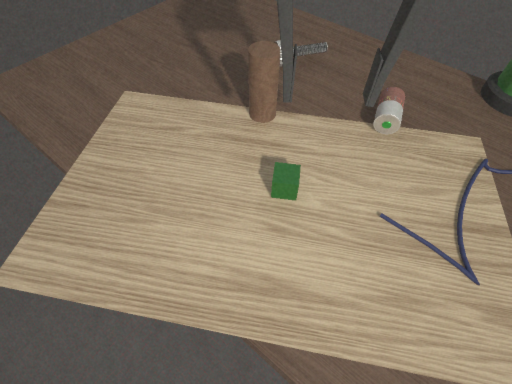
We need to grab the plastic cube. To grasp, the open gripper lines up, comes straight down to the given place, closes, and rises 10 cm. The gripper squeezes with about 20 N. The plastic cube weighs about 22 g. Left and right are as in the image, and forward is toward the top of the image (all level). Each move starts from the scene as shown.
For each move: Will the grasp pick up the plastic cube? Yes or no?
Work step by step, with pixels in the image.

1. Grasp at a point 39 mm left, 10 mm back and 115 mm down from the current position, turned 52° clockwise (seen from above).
Open fingertips: (259, 171) and (290, 208)
Their height above the table: 16 mm
Way in: clear.
The fingers overlap it by 14 mm from their tips.
They meet a corner or a slope.
That's too steep for friction to hold.
Answer: No

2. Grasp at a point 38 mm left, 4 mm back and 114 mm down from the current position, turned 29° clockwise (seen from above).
Open fingertips: (252, 173) and (298, 196)
Their height above the table: 16 mm
Way in: clear.
The fingers overlap it by 13 mm from their tips.
Width at the pads: 32 mm
Once gripped, the pads press on it about 10° from head-on.
Weight: about 22 g
Center of mass: (285, 181), 11 mm horizontally from the middle of where it's gripped
The pads can hold that.
Answer: Yes

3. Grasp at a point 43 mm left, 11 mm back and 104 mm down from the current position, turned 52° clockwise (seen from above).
Open fingertips: (256, 166) and (288, 203)
Their height above the table: 26 mm
Way in: clear.
The fingers overlap it by 3 mm from their tips.
They meet a corner or a slope.
That's too steep for friction to hold.
Answer: No

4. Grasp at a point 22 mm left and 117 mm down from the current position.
Open fingertips: (262, 182) and (315, 185)
Their height above the table: 13 mm
Way in: clear.
The fingers overlap it by 16 mm from their tips.
Width at the pads: 28 mm
Once gripped, the pads press on it head-on.
Weight: about 22 g
Center of mass: (285, 181), 2 mm horizontally from the middle of where it's gripped
The pads can hold that.
Answer: Yes

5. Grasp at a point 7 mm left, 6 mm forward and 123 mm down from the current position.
Open fingertips: (275, 180) and (327, 184)
Their height above the table: 7 mm
Way in: a finger hits the plastic cube at (274, 174).
Answer: No

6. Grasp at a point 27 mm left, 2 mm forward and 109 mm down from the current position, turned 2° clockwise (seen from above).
Open fingertips: (258, 174) and (312, 179)
Their height above the table: 21 mm
Way in: clear.
The fingers overlap it by 8 mm from their tips.
Width at the pads: 28 mm
Once gripped, the pads press on it head-on.
Weight: about 22 g
Center of mass: (285, 181), 1 mm horizontally from the middle of where it's gripped
The pads can hold that.
Answer: Yes
